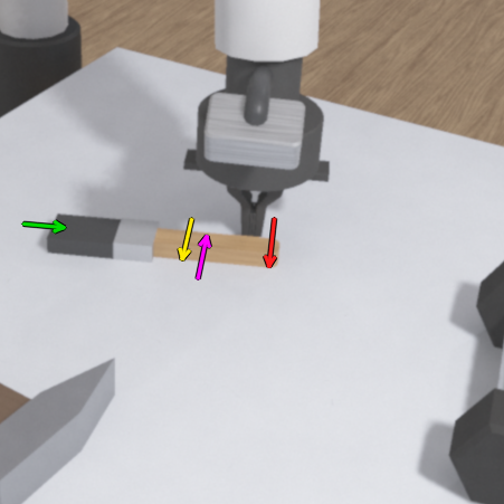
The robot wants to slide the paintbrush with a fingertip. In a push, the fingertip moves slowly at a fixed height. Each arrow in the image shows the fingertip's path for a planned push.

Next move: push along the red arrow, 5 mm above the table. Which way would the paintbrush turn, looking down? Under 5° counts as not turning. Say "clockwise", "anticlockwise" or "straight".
clockwise
